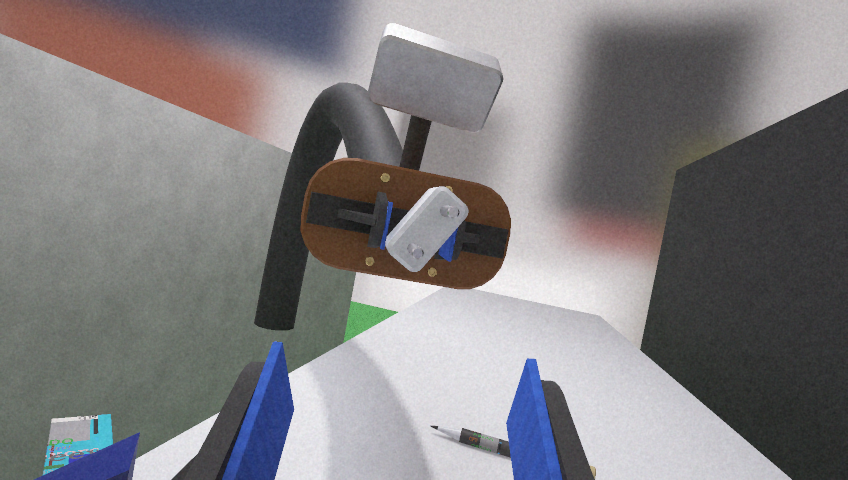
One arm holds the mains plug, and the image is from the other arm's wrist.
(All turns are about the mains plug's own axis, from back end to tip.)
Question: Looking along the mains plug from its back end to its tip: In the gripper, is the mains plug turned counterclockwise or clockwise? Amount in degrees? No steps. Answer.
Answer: 31 deg counterclockwise

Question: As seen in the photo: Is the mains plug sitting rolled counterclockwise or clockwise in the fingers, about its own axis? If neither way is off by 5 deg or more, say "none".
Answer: clockwise

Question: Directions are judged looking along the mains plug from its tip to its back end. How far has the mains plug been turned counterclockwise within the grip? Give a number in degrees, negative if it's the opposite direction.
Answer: -31

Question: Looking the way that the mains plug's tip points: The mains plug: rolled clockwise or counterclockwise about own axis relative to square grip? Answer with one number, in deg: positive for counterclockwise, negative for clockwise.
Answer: 31
